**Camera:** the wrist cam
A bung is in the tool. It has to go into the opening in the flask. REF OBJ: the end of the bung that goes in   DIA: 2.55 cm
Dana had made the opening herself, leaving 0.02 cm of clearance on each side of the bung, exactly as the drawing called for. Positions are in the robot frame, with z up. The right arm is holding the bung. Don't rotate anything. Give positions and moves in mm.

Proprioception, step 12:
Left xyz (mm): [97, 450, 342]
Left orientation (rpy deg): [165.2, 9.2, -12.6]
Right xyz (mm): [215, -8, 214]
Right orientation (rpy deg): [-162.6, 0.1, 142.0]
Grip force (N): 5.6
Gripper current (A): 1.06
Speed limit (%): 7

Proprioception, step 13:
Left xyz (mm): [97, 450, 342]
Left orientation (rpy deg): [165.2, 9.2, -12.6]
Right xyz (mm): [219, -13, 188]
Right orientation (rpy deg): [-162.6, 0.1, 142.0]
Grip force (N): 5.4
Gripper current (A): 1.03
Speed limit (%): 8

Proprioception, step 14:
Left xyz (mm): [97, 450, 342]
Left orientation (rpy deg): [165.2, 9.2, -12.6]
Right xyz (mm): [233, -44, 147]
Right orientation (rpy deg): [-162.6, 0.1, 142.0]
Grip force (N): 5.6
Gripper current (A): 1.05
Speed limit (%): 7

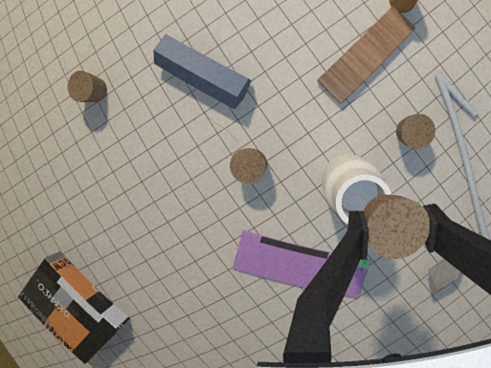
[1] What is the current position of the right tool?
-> [233, -44, 147]
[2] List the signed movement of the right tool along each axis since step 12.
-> [18, -36, -67]
